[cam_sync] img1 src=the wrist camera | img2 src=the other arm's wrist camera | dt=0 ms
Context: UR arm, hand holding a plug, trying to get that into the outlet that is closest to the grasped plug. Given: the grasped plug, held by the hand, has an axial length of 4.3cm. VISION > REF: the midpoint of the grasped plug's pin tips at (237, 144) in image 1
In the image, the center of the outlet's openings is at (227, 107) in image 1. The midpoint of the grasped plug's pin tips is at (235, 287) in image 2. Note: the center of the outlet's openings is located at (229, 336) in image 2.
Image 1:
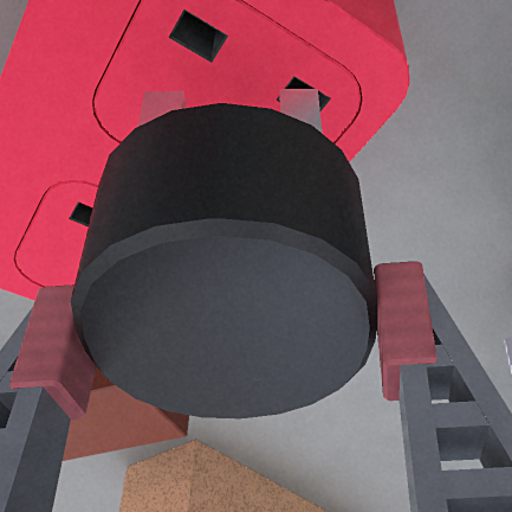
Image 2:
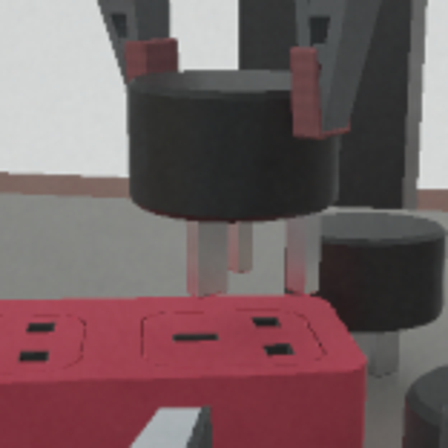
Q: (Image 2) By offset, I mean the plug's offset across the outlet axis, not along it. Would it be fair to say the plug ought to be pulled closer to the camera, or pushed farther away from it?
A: pushed

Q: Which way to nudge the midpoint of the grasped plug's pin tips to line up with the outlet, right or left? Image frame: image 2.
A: Left

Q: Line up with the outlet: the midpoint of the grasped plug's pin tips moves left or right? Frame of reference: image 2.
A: Left

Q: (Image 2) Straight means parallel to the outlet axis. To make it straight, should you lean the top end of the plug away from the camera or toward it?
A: away

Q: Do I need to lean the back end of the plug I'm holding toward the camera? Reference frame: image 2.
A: No.

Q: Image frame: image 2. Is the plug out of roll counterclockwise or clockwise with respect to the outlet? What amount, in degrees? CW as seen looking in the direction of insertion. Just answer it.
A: 34° counterclockwise

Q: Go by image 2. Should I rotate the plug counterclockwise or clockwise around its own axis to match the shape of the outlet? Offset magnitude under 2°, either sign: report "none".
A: Clockwise
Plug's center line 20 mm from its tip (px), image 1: (234, 223)
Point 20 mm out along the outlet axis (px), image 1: (219, 174)
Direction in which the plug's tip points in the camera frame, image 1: [-0.06, -0.76, 0.64]
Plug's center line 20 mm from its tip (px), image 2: (235, 194)
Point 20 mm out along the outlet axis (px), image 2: (229, 245)
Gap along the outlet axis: 11 mm
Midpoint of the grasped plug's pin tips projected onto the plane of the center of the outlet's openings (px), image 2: (235, 339)
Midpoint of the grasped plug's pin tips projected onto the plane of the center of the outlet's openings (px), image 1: (240, 108)
